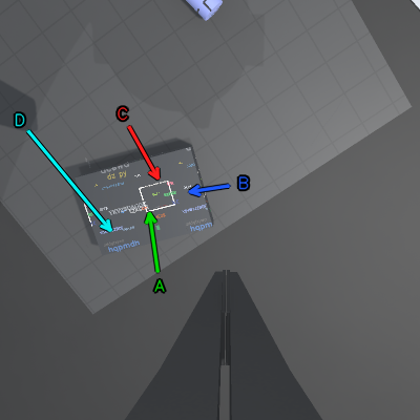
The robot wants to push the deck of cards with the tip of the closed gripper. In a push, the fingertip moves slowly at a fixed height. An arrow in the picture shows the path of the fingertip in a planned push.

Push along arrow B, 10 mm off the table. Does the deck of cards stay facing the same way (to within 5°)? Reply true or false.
true
